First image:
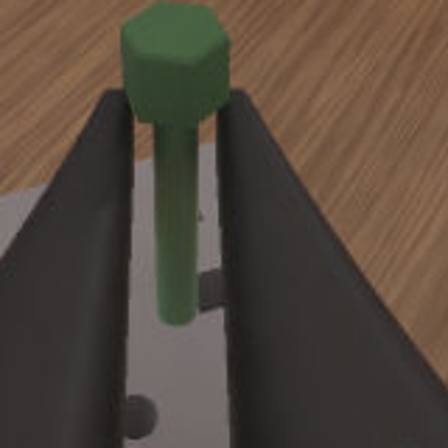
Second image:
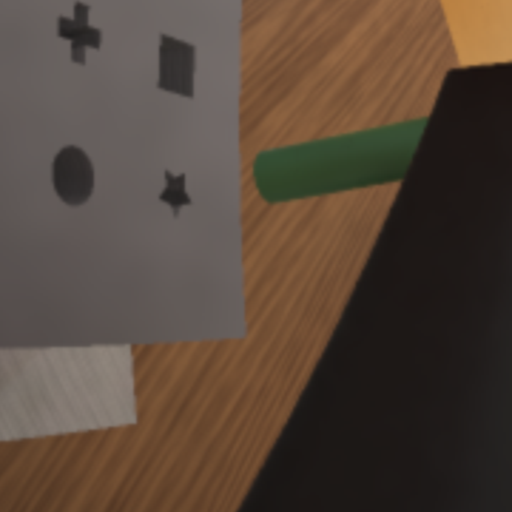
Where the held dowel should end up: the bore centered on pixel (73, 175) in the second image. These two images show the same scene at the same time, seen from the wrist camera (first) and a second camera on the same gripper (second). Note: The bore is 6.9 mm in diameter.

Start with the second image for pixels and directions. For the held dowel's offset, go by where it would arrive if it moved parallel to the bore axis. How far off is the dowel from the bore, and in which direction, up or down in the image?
2 mm down
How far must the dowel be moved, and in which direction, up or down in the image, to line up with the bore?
2 mm up
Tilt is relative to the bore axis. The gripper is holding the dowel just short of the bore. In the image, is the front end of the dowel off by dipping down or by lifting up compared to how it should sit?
down
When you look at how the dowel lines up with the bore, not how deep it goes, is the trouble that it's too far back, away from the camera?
Yes
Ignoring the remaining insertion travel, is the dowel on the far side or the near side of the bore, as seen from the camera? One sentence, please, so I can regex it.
It is on the far side.
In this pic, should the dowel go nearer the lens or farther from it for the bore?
Nearer
